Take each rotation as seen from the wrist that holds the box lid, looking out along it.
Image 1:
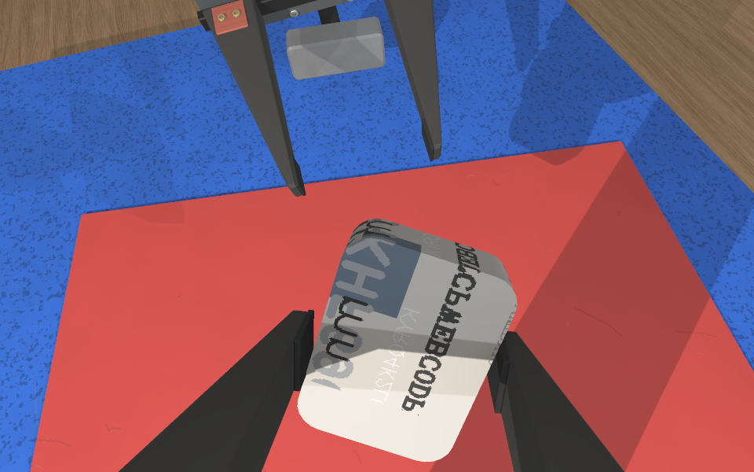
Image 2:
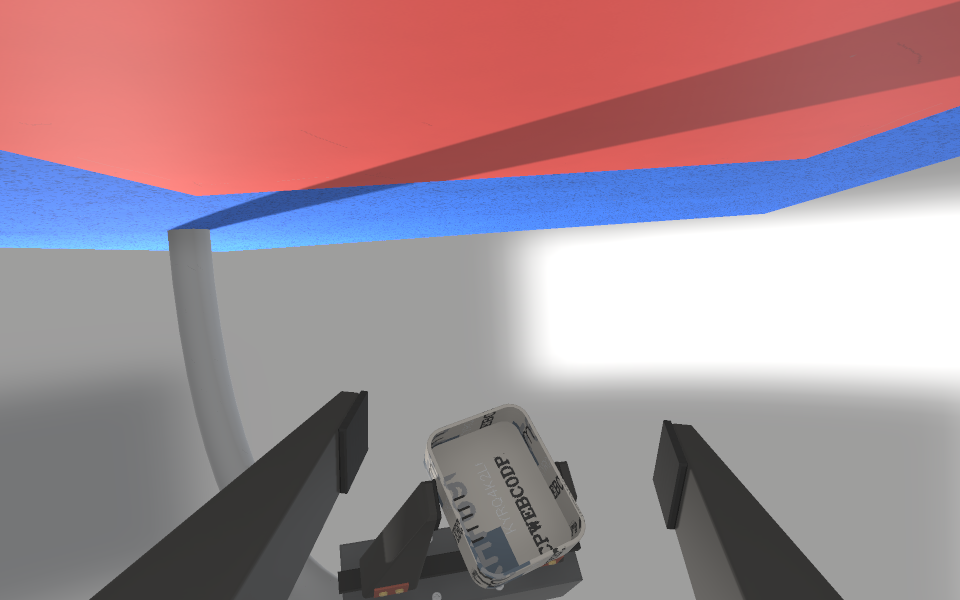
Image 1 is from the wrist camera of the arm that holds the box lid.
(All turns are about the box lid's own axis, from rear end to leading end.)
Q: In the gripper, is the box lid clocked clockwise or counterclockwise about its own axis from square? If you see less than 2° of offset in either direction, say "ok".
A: clockwise
